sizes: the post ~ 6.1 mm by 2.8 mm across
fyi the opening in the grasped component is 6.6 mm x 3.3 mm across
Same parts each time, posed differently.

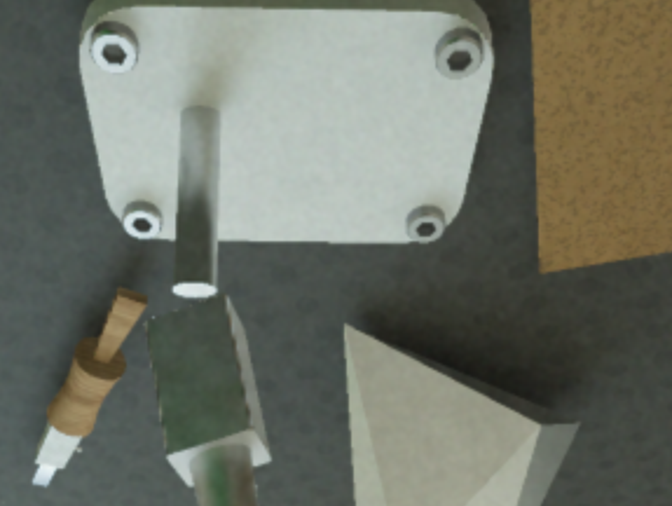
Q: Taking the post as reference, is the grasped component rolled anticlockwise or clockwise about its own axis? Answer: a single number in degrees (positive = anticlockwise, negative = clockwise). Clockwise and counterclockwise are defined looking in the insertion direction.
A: 16

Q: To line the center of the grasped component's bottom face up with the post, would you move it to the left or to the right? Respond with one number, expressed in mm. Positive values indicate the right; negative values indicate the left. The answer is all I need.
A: -0.2

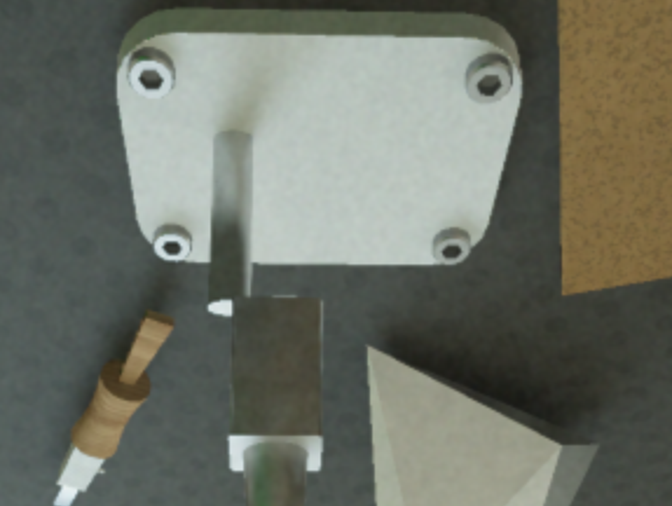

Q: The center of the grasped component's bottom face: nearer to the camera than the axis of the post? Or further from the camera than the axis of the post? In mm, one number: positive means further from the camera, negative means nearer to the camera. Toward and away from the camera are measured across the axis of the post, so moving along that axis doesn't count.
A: -3.3

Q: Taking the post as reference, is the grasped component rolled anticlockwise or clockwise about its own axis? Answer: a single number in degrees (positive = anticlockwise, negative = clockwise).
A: 0

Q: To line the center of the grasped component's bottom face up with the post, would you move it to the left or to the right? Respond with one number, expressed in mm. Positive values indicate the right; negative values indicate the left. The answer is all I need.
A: -6.6

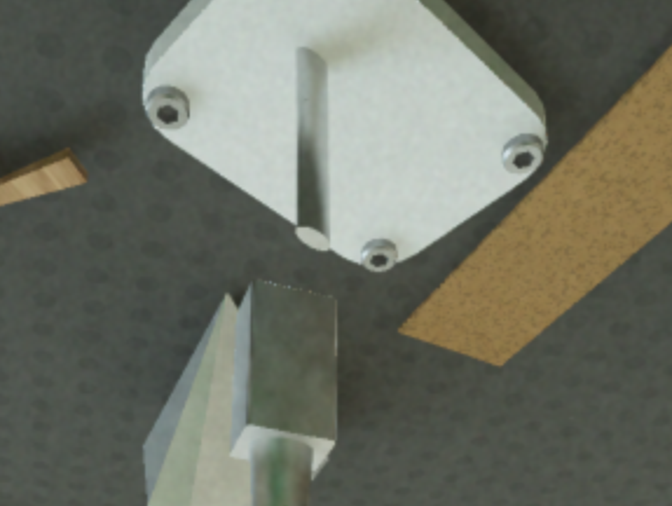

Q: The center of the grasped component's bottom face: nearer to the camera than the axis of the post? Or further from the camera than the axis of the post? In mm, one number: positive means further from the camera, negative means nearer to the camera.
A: 0.5

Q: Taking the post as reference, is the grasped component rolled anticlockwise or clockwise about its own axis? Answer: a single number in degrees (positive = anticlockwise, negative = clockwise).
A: 24

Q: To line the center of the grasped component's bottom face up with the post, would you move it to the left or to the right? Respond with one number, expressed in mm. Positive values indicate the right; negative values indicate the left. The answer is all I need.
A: 3.8
